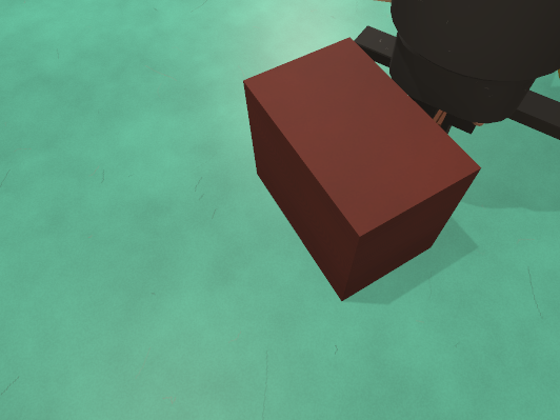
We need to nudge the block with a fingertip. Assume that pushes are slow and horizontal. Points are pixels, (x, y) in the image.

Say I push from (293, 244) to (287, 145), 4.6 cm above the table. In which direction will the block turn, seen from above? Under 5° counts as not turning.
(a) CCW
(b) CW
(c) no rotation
b
